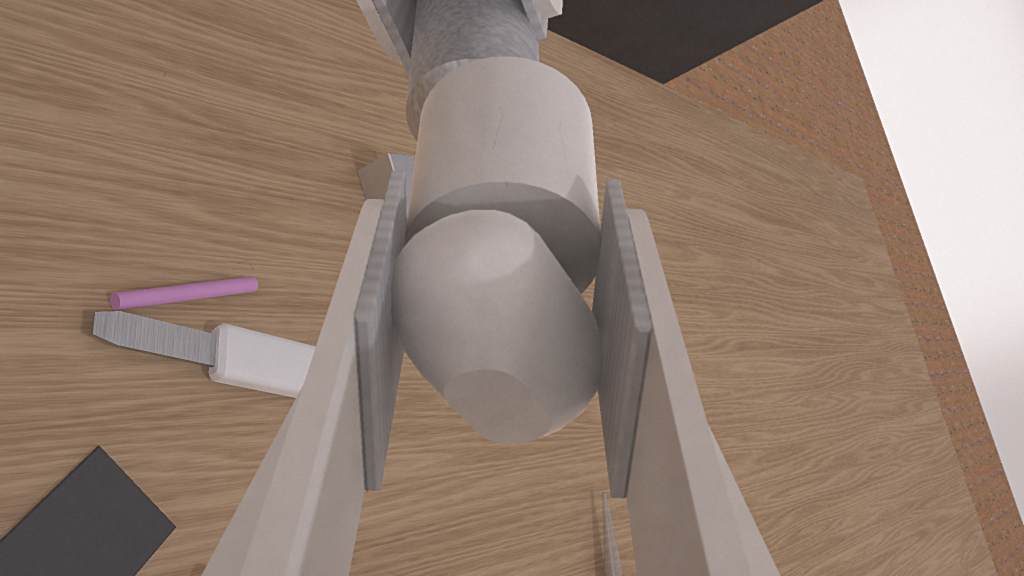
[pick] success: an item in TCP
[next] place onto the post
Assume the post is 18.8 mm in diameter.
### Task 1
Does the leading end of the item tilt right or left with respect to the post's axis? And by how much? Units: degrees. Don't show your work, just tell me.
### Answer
1.4 deg right
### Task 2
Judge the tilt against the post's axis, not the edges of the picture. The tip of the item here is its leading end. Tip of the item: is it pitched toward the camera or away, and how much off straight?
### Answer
Away, 1.6°
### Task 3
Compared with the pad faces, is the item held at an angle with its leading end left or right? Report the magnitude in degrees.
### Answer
0.0 deg
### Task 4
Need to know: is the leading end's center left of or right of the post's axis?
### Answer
right
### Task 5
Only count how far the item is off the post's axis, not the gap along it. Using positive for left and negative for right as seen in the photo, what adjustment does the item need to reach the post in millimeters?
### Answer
+4.4 mm
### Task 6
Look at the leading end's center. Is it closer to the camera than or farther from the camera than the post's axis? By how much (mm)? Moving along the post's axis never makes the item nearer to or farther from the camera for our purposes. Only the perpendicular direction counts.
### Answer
0.1 mm farther
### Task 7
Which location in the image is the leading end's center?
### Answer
[506, 128]
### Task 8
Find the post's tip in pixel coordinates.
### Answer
[473, 125]
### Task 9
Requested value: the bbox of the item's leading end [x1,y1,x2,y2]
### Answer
[420, 55, 591, 192]
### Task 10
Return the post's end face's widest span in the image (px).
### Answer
108
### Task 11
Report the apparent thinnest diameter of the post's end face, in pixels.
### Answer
84
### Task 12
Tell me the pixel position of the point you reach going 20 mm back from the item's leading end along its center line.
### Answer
[503, 231]
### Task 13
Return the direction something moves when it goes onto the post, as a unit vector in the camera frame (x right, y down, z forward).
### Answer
[-0.01, -0.76, 0.65]
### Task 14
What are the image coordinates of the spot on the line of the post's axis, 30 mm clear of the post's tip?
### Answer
[469, 292]
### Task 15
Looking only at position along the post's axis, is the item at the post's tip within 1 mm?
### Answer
yes
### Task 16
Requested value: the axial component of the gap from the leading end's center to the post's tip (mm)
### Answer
0.6
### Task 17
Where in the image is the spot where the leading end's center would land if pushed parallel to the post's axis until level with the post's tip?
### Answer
[506, 125]
